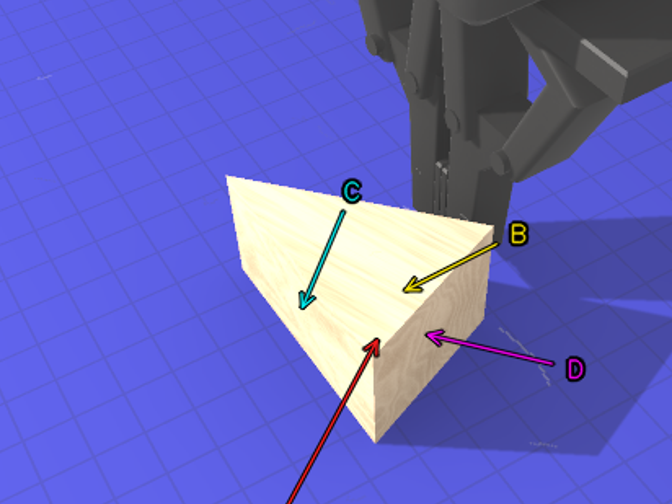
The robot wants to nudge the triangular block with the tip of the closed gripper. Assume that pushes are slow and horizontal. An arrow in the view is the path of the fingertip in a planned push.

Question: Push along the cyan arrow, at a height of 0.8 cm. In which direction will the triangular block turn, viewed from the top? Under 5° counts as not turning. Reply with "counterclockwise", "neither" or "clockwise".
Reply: counterclockwise
